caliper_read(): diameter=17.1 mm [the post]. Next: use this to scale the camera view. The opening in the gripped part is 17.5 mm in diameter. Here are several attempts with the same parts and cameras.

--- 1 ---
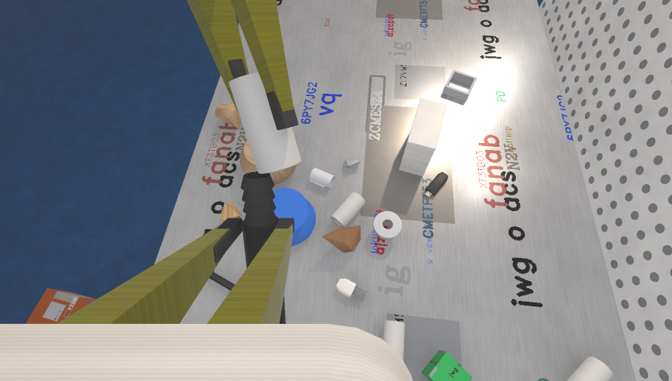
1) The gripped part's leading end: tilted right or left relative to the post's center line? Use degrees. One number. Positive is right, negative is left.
13
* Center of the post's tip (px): (256, 174)

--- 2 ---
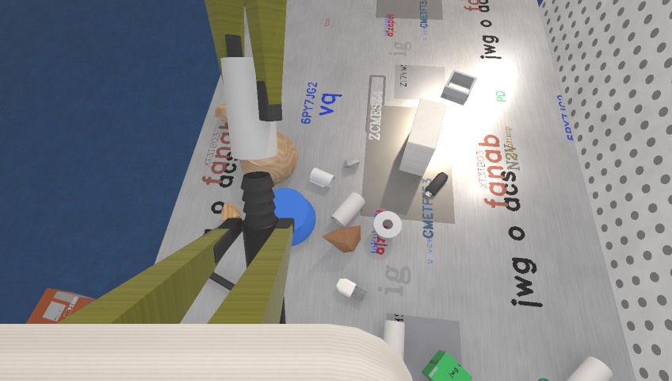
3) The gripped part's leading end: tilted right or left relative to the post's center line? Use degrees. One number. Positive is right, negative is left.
0
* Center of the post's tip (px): (256, 174)

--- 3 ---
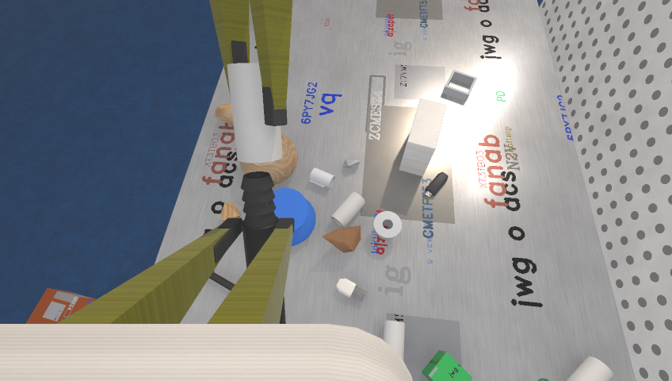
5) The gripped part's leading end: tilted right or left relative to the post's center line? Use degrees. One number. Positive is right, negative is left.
0
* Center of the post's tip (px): (256, 174)

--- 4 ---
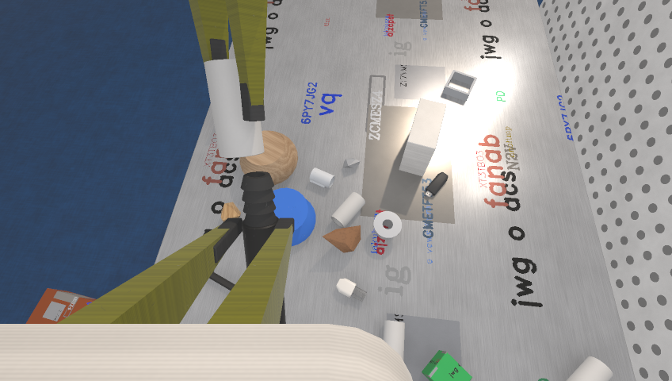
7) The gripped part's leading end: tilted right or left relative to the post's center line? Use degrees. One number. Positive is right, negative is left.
3
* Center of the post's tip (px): (256, 174)

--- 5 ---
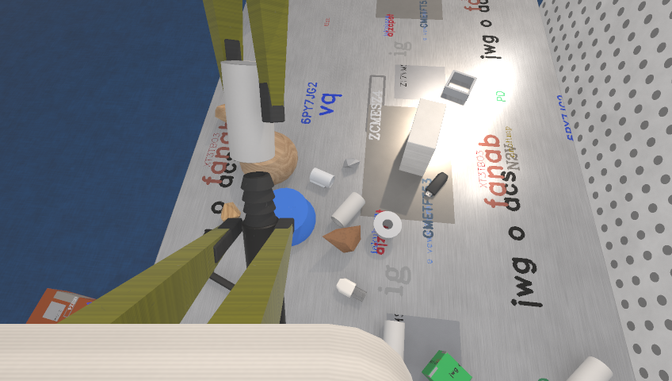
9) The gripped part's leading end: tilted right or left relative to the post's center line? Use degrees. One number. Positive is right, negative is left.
-1
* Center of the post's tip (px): (256, 174)

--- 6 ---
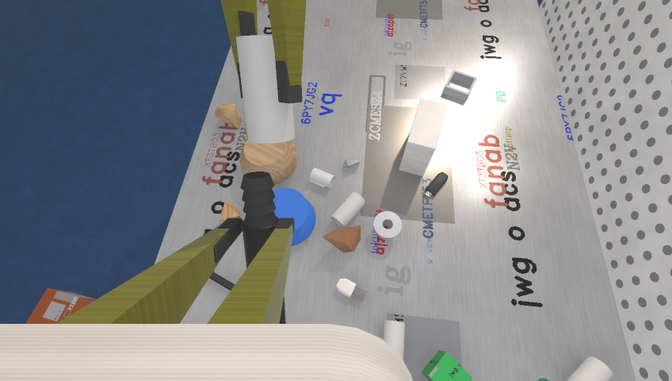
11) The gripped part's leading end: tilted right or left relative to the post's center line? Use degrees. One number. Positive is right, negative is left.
1
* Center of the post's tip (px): (256, 174)

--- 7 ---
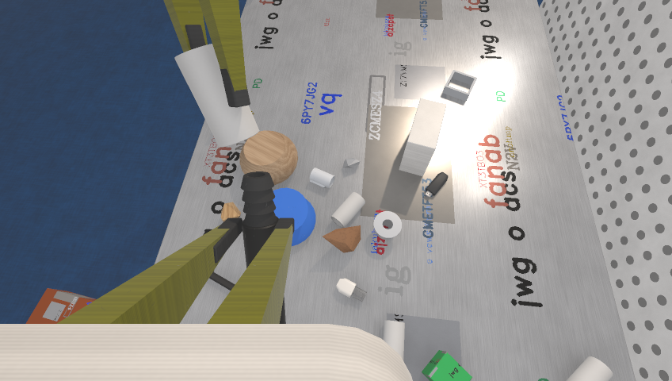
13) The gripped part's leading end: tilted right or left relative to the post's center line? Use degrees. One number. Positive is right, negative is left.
19
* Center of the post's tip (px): (256, 174)

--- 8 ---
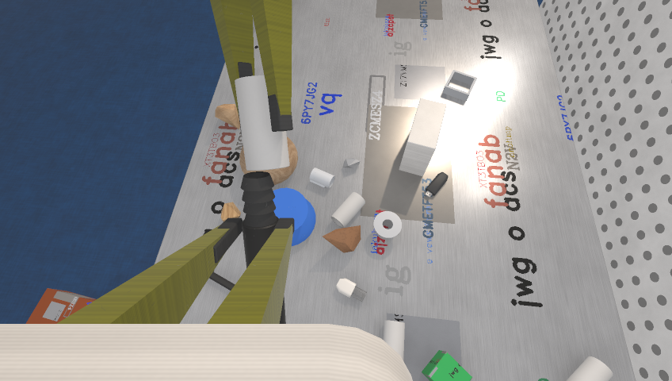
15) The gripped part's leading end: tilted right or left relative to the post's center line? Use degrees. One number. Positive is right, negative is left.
2
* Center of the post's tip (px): (256, 174)
